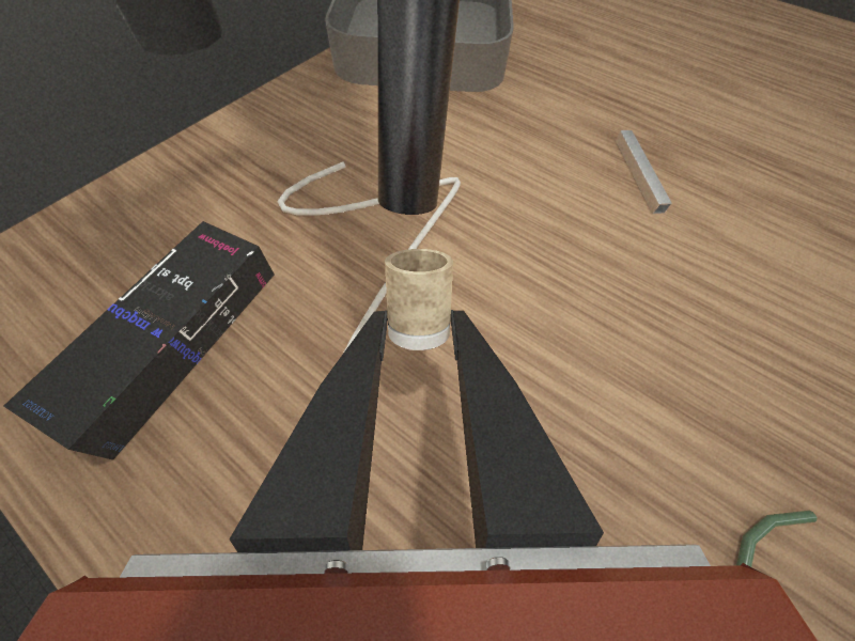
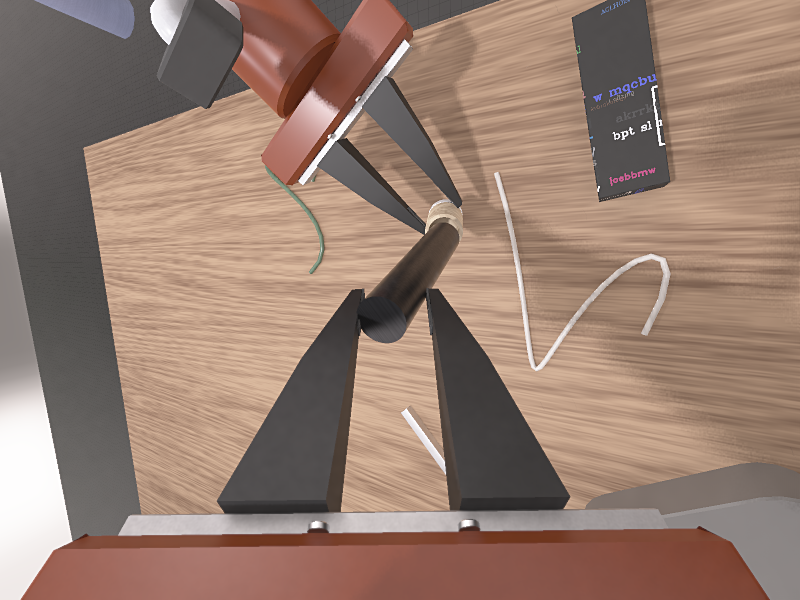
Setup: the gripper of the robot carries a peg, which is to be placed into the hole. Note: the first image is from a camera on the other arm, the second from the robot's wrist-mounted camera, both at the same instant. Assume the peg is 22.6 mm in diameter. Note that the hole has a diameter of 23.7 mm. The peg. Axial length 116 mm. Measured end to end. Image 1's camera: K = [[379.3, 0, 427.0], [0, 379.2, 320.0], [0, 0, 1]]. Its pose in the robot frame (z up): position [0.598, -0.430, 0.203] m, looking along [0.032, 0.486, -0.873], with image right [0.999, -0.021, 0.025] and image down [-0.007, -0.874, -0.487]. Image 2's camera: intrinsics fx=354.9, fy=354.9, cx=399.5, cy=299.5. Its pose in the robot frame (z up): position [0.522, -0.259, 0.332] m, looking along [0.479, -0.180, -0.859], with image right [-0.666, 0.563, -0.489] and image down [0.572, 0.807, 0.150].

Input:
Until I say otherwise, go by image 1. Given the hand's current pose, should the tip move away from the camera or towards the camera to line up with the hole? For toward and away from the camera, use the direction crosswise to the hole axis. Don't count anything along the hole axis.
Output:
Away
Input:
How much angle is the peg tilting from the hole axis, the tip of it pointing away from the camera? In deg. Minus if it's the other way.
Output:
11
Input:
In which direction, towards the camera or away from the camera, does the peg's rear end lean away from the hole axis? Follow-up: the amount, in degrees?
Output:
Towards, 11°
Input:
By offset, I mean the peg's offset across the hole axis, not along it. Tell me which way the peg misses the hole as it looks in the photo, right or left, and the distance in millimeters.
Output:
Left, 4 millimeters
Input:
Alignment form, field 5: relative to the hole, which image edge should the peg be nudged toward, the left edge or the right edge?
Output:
Right edge
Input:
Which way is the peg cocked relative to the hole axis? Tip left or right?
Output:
Left
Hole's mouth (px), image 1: (419, 260)
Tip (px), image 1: (407, 200)
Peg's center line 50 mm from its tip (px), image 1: (416, 37)
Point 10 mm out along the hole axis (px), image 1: (419, 237)
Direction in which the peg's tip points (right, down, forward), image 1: [-0.09, 0.74, 0.67]
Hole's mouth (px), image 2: (443, 232)
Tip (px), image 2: (443, 238)
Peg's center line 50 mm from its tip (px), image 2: (423, 264)
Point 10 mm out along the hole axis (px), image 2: (443, 237)
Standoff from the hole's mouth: 26 mm
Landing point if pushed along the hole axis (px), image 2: (444, 225)
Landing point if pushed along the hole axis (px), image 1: (408, 263)
